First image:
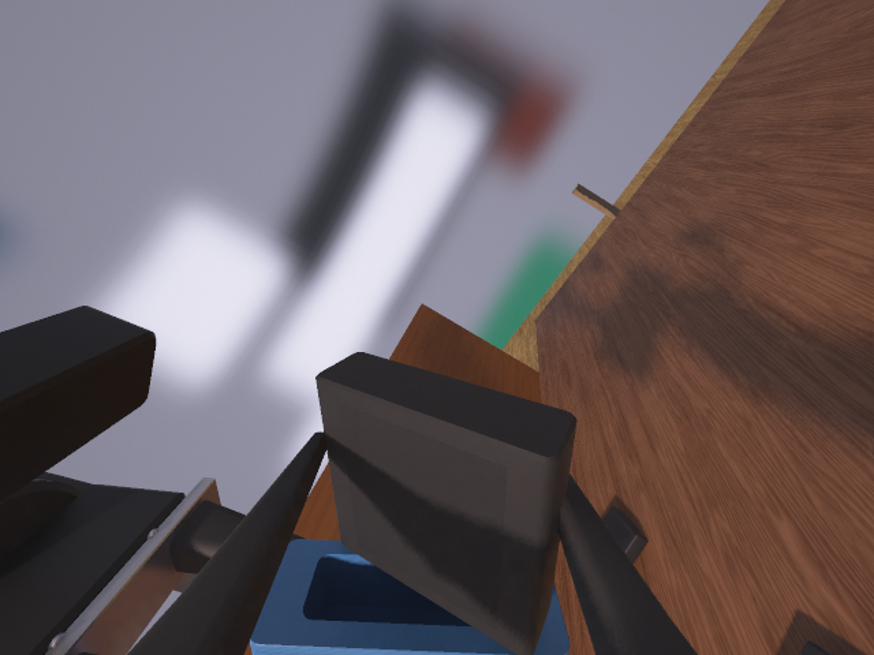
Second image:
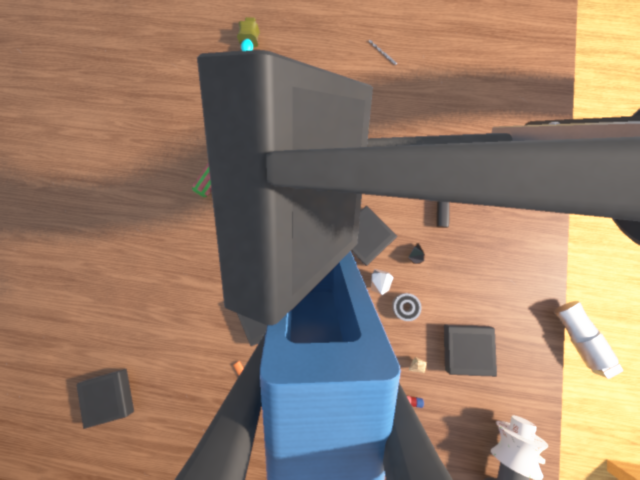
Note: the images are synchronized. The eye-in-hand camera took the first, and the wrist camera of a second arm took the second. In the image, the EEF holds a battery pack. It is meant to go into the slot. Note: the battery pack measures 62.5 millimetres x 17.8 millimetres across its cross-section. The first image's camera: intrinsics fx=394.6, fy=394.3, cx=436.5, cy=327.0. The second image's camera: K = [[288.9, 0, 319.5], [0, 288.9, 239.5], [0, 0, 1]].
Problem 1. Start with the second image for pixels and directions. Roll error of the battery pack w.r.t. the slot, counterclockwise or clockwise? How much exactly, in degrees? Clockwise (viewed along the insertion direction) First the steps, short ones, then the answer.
Across its leading end, its midline runs from [285, 263] to [325, 275]
Matched to the slot, that would run from [281, 269] to [327, 269]
So it's rolled about 31° clockwise
So: 31° clockwise

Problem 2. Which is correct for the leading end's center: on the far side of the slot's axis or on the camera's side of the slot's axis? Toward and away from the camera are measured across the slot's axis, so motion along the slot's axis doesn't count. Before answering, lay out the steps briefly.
The second image: leading end at [304, 269], slot at [317, 279]
The first image: leading end at [437, 569], slot at [422, 588]
Let g be the gap along the axis, d the offset away from the second image's camera, and s the offset to the right in the second image
s ≈ -4.5 mm
In the second image it looks 3.7 mm out along the axis: 0.88 g + 0.47 d + 0.01 s = 3.7
In the first image it looks 4.1 mm across the axis (right is positive): 1.0 d - 0.05 s = 4.1
Solving: g = 2.2 mm, d = 3.9 mm
So: Far side

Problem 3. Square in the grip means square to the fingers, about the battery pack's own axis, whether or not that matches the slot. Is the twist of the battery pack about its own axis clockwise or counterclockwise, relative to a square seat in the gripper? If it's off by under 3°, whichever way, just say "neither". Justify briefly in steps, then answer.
Across its leading end, its midline runs from [285, 263] to [325, 275]
Square in the fingers, that would run from [281, 269] to [327, 269]
So it's rolled about 31° clockwise
So: Clockwise

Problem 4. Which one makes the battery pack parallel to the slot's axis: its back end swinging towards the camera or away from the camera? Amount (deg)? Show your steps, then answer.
If it were straight, the battery pack would be seen about 64° from end-on
It's seen about 61° from end-on
Its back end leans 64 - 61 = 3° towards the camera, so its leading end points away from the camera
So: 3° away
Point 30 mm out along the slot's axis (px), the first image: [426, 508]
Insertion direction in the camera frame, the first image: [-0.04, 0.93, 0.37]
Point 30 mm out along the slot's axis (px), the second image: [319, 193]
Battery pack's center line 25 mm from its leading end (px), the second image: [306, 200]
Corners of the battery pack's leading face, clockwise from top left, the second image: [224, 307], [322, 236], [356, 244], [272, 327]
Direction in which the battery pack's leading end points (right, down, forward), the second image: [-0.04, 0.92, 0.40]
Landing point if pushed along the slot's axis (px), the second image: [304, 274]
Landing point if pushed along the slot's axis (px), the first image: [437, 574]
